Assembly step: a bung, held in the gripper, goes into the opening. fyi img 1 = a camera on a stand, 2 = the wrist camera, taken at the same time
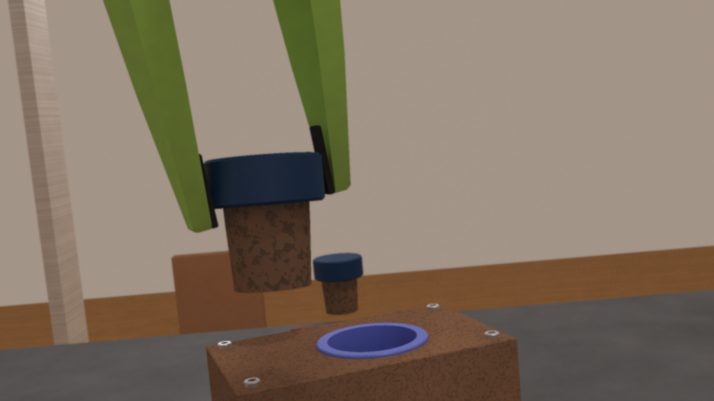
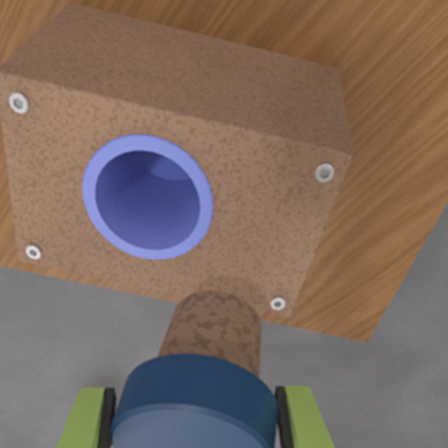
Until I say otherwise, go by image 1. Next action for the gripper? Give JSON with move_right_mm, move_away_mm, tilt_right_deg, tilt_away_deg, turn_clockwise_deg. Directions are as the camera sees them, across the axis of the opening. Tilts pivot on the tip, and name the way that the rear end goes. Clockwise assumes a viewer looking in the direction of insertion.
{"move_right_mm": 30.4, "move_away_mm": -14.9, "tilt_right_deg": -1, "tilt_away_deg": -6, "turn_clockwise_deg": 0}
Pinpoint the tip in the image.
[273, 287]
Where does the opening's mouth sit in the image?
[371, 337]
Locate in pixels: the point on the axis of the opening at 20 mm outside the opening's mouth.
[366, 276]
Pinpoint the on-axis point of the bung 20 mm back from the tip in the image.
[268, 227]
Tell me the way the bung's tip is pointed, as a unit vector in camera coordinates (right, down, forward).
[0.08, 1.00, 0.01]
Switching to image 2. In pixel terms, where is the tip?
[217, 324]
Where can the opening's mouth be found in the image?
[147, 204]
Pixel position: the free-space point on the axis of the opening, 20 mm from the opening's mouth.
[132, 245]
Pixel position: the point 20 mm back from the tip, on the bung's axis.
[205, 378]
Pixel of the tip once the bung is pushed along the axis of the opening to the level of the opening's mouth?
[222, 288]
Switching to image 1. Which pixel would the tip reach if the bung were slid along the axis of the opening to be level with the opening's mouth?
[278, 335]
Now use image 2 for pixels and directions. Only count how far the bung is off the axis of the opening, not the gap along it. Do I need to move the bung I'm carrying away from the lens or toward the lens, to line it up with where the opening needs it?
I need to move it toward the lens.
